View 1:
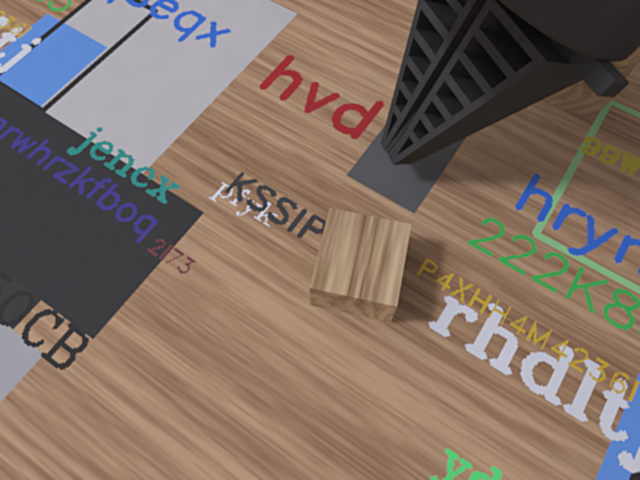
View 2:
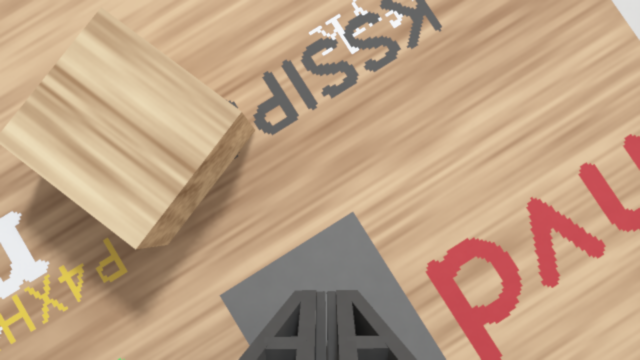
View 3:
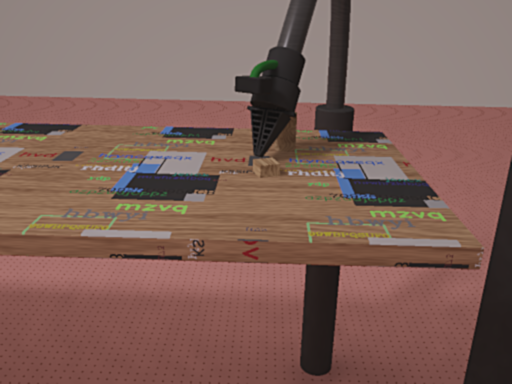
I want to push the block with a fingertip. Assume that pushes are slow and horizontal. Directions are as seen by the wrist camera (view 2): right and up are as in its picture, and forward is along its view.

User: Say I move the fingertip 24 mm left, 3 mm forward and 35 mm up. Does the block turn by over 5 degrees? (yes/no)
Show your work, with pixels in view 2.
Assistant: The push goes from [326, 312] to [200, 129].
In view 2, it goes mostly up.
The center of mass is at [136, 134]. Projected to the push's height, it's at [131, 132].
The push's line passes right of the center of mass.
Pushing up, right of the center of mass, turns it counterclockwise.
Answer: yes

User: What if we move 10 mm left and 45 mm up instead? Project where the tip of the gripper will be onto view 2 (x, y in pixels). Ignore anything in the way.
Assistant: [270, 73]

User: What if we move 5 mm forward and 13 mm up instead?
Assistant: [326, 240]

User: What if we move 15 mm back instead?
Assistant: [327, 336]
